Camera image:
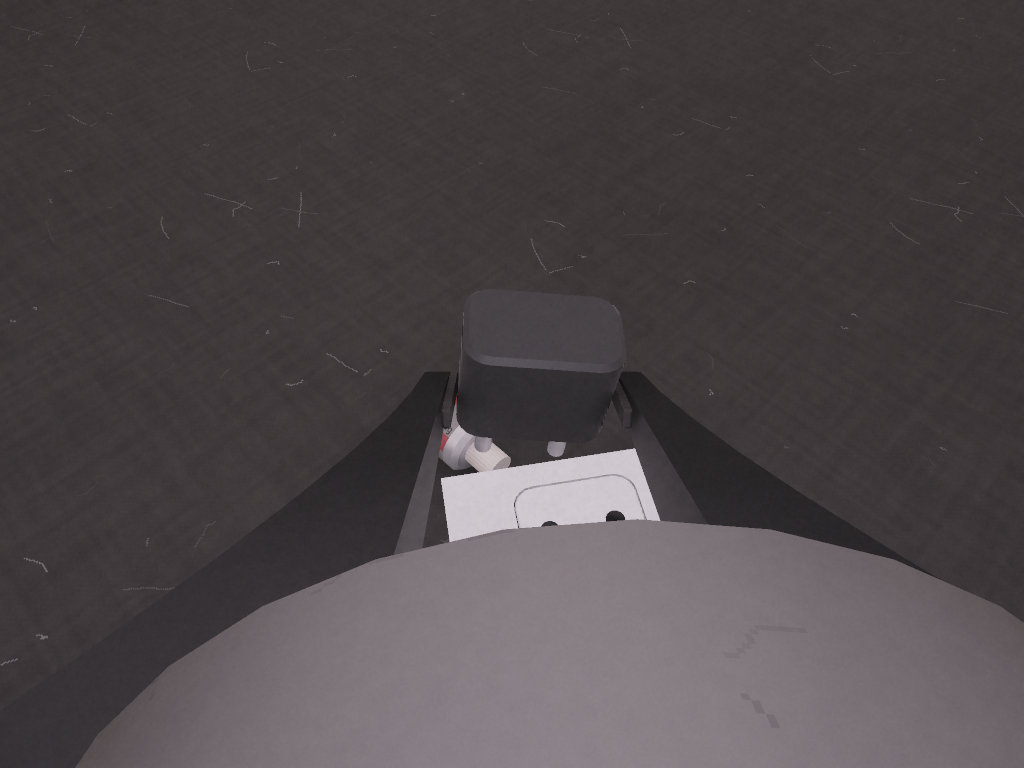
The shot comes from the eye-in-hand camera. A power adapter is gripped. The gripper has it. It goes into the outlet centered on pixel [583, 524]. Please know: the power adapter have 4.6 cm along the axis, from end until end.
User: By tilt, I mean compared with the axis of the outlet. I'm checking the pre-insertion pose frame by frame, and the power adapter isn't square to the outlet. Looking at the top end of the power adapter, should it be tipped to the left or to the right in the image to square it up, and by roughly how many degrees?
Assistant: To the left, about 6°
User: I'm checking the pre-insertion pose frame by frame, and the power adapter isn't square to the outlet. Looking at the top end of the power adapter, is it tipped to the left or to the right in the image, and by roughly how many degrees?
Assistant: To the right, about 6°
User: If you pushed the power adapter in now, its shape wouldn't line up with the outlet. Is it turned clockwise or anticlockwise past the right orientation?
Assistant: It's turned clockwise past it.
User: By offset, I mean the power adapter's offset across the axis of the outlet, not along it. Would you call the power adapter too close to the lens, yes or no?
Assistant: No
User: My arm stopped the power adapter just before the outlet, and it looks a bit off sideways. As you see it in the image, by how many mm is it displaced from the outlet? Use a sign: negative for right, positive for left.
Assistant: +19.3 mm
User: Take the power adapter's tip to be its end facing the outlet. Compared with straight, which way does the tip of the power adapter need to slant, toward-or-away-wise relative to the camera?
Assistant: Away from the camera
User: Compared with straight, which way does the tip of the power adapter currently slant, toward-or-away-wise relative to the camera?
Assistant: Toward the camera
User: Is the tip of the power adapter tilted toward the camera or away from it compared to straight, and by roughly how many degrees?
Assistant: Toward the camera, 2°
